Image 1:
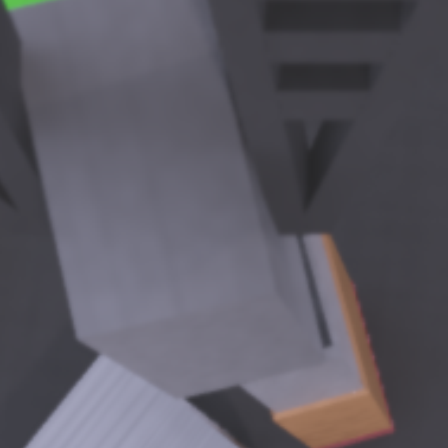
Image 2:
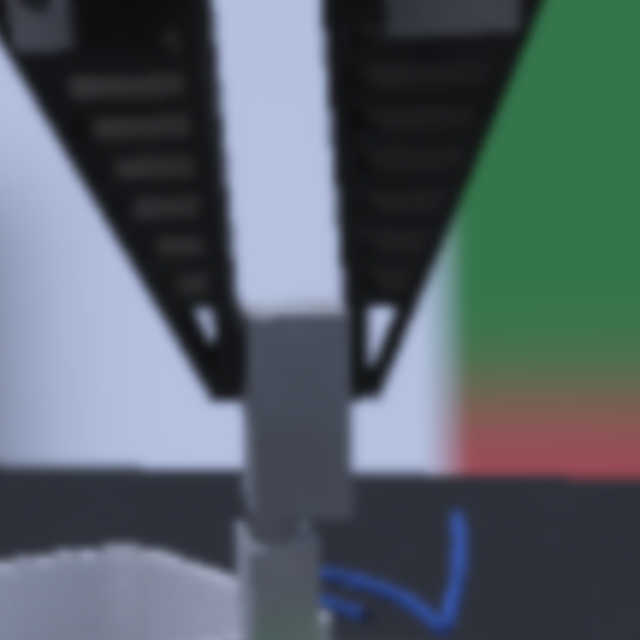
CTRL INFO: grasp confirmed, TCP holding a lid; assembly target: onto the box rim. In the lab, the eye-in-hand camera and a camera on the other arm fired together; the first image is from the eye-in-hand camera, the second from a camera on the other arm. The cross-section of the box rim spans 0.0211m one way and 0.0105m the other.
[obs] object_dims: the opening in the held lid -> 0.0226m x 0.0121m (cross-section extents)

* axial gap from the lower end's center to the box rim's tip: 4.4 mm
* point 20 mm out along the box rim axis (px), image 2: (273, 402)
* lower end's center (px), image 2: (296, 504)
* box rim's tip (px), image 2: (276, 532)
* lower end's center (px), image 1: (222, 256)
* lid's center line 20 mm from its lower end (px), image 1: (172, 192)
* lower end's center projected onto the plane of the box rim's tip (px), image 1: (231, 266)

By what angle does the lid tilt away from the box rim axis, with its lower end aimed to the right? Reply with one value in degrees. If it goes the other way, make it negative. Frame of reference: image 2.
0
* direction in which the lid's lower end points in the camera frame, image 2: [0.03, 0.99, 0.13]

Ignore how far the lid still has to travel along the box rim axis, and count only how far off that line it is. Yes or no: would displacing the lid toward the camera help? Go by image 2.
No

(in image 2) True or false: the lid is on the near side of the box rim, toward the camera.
True

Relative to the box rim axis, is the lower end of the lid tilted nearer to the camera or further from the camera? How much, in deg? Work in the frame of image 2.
1° further

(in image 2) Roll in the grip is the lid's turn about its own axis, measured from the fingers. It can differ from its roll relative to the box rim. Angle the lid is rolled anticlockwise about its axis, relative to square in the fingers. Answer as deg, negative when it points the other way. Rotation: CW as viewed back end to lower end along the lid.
14
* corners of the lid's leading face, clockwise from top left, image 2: (243, 491), (334, 487), (353, 519), (253, 522)
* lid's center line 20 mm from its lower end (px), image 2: (293, 374)

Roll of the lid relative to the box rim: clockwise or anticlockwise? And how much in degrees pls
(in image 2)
2° clockwise
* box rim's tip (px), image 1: (263, 269)
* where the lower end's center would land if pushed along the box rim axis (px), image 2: (296, 532)

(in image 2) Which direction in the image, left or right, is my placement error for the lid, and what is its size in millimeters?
Right, 3.1 mm

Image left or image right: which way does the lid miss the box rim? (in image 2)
Image right
